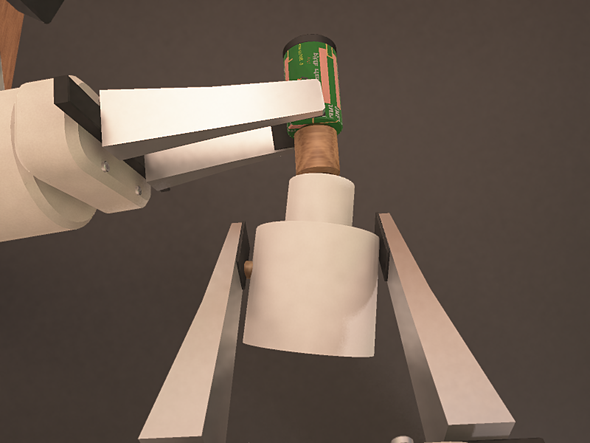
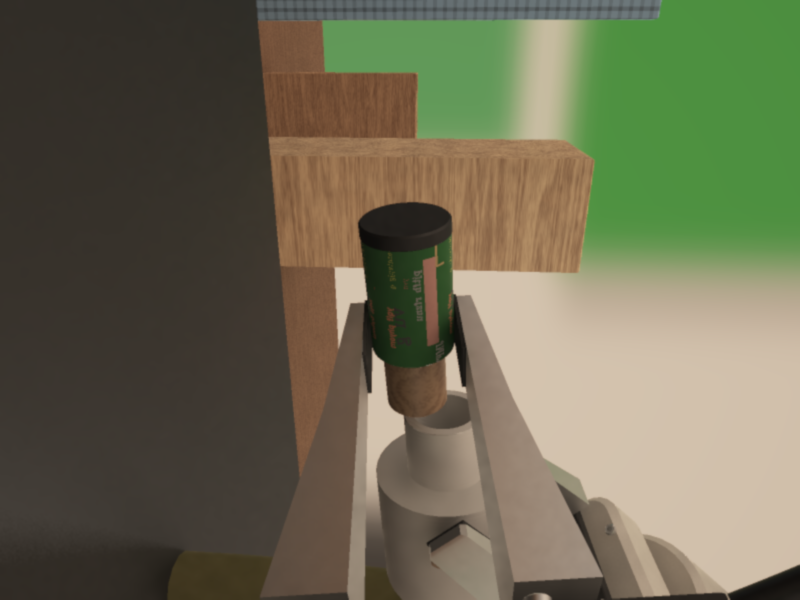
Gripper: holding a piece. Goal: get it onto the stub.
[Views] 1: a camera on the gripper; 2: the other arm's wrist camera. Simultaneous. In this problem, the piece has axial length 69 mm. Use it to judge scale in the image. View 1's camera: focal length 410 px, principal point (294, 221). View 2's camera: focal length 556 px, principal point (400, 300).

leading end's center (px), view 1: (321, 184)
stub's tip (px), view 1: (318, 178)
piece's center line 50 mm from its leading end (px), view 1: (311, 299)
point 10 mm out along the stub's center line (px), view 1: (319, 199)
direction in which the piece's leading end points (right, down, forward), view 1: [0.10, -0.97, 0.23]
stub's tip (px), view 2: (417, 401)
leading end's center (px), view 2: (444, 410)
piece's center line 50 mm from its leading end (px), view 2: (449, 521)
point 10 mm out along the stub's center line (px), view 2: (419, 423)
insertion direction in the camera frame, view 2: [-0.07, -0.86, -0.50]
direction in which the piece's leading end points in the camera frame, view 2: [-0.07, -0.93, -0.37]
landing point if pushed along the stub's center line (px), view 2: (443, 397)
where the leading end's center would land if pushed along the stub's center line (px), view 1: (320, 171)
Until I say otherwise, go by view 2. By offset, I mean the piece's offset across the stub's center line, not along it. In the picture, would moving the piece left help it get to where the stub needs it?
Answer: Yes
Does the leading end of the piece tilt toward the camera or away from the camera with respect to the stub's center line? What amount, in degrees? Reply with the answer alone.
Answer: away, 8.6°
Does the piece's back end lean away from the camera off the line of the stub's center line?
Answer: no
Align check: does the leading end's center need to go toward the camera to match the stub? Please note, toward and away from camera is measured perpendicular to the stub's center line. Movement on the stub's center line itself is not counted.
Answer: yes
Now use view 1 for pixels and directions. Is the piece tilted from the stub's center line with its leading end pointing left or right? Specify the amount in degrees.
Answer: right, 8.6°
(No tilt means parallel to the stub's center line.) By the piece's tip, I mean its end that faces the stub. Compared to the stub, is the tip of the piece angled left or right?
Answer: Right.
